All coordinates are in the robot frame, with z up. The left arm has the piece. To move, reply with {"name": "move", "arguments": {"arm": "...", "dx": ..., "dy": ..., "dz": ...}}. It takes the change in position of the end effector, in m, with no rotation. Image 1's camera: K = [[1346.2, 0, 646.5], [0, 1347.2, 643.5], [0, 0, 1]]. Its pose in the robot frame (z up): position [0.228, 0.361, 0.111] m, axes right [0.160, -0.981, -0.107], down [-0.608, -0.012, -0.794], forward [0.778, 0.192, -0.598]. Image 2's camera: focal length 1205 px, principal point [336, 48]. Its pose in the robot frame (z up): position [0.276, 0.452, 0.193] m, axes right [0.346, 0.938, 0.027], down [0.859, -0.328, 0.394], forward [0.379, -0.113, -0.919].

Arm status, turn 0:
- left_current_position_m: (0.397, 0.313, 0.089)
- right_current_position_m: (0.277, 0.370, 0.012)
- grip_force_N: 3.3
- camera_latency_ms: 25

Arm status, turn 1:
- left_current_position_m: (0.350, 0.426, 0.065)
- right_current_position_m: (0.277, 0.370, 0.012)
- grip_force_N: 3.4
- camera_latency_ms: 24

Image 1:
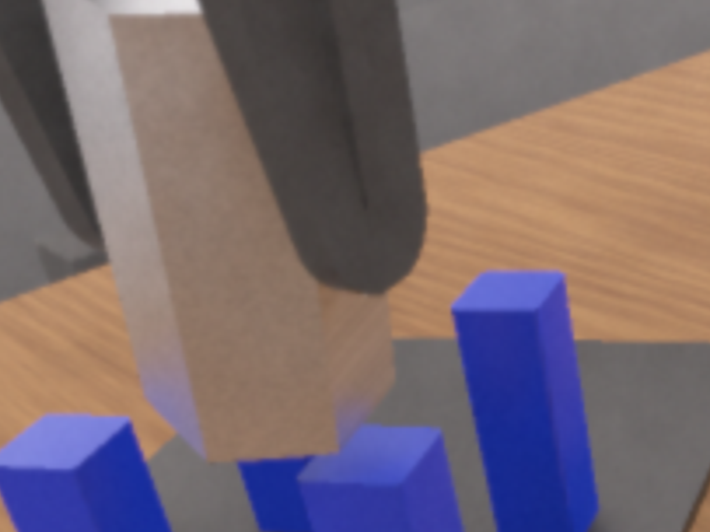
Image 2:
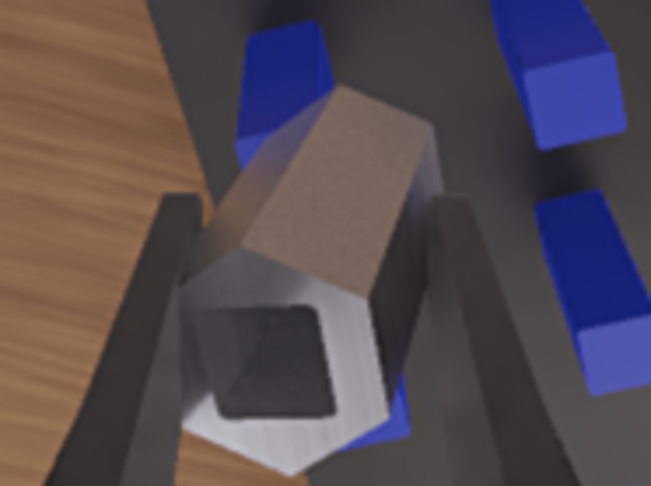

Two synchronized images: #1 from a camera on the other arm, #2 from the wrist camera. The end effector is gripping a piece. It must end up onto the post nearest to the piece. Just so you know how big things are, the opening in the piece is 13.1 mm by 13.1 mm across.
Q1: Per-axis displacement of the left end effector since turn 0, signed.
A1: (-0.047, 0.113, -0.024)

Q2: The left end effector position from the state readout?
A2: (0.350, 0.426, 0.065)
